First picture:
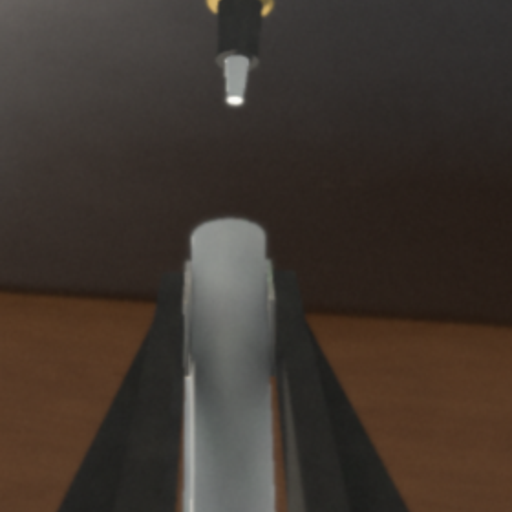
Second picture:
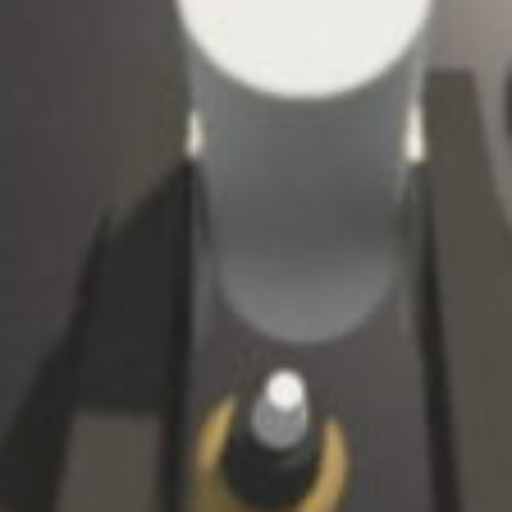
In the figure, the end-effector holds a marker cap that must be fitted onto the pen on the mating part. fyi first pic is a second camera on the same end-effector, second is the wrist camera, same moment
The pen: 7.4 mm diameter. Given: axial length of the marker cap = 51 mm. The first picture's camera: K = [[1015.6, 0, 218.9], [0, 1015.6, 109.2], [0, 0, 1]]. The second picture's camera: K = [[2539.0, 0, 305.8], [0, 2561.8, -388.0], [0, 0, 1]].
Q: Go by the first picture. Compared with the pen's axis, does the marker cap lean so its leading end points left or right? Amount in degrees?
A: 4 degrees left
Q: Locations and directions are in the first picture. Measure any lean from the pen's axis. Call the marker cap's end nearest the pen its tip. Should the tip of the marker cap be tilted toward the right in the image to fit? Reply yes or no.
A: yes
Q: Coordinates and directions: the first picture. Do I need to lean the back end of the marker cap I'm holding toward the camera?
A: No.
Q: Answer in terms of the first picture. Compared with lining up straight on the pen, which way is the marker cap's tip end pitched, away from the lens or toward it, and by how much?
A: Away from the lens, 6°
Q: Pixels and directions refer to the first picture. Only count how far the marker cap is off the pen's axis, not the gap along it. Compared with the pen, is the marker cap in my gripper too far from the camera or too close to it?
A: It's too far from the camera.
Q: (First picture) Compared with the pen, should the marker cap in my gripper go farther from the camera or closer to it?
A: It should go closer to the camera.
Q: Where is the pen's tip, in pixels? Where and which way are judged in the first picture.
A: x=235, y=100
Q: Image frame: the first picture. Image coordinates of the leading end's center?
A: x=228, y=234
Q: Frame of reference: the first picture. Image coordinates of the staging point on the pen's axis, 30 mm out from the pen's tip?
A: x=224, y=291
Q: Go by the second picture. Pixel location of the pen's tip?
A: x=285, y=390
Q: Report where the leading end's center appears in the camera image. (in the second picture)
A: x=304, y=252
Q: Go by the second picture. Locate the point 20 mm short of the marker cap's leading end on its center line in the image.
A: x=304, y=164
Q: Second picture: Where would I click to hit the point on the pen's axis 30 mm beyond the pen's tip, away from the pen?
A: x=316, y=235
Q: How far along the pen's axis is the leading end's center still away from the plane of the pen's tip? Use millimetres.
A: 20.8 mm
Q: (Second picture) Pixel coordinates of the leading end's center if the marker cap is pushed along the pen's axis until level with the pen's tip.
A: x=284, y=356
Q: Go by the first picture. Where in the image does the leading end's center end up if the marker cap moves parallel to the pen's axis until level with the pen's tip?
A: x=235, y=107
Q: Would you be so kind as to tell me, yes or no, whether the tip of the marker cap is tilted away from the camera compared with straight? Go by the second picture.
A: Yes
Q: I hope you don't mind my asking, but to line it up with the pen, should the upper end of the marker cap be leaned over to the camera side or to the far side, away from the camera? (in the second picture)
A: Far side
